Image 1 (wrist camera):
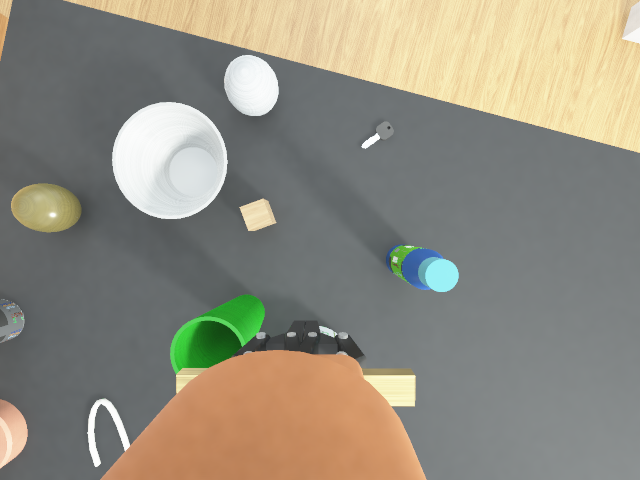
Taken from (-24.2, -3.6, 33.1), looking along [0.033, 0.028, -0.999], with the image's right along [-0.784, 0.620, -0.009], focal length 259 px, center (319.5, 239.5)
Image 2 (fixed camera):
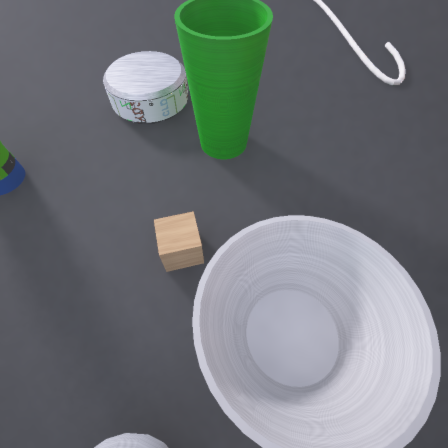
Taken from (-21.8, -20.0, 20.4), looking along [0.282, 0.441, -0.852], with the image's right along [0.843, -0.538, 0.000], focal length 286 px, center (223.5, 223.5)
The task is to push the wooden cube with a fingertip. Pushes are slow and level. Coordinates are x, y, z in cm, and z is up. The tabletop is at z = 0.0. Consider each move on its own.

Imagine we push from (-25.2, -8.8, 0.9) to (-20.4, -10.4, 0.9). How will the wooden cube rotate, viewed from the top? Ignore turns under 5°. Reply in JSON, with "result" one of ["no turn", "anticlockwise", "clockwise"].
{"result": "anticlockwise"}

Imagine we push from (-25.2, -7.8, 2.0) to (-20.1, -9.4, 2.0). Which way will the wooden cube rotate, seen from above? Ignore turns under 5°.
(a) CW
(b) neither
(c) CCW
b

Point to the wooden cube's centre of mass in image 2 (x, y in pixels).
(179, 242)

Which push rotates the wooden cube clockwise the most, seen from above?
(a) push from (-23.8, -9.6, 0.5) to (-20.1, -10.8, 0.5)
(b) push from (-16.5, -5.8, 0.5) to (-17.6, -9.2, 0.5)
(b)
